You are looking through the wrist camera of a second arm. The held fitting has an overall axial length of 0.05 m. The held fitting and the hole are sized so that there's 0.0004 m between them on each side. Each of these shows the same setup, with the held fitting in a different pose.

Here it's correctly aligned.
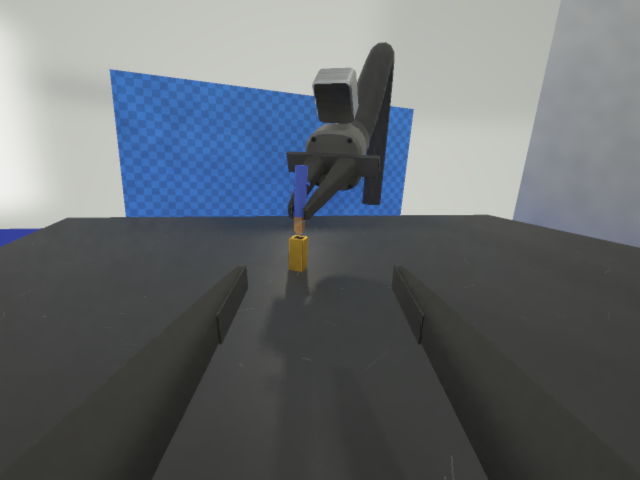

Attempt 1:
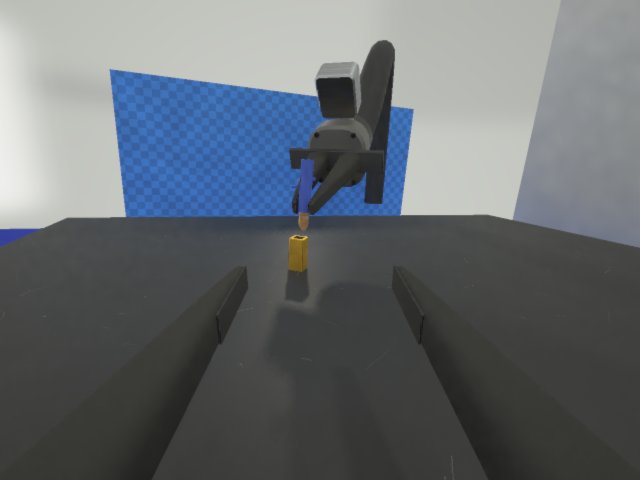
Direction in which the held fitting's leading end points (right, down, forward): [-0.08, 0.96, 0.27]

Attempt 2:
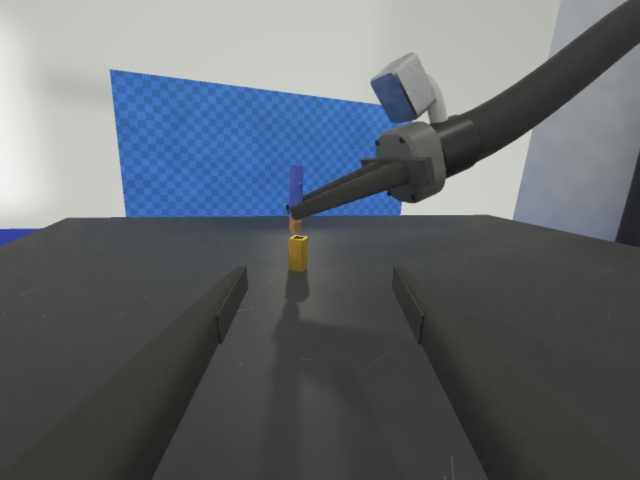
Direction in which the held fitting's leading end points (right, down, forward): [-0.05, 0.97, 0.26]

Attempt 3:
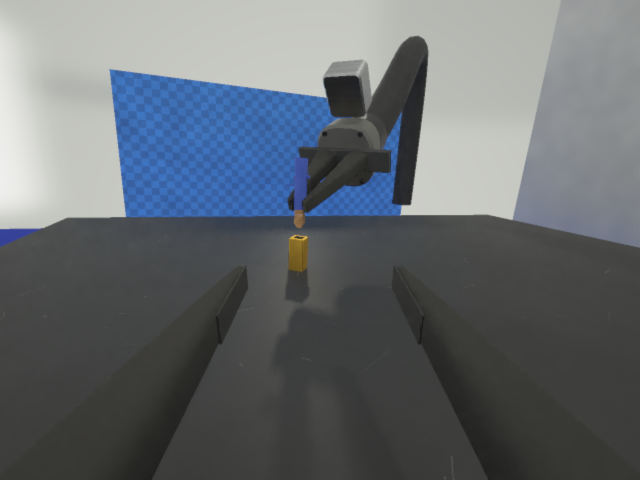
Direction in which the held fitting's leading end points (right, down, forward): [-0.05, 0.98, 0.20]

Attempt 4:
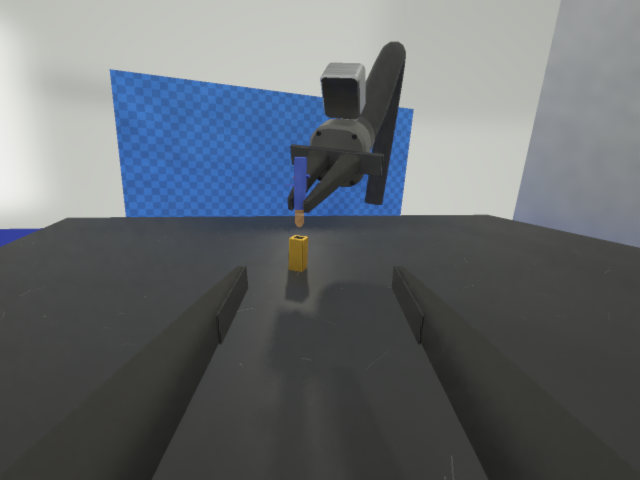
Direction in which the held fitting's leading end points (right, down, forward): [-0.04, 0.95, 0.30]
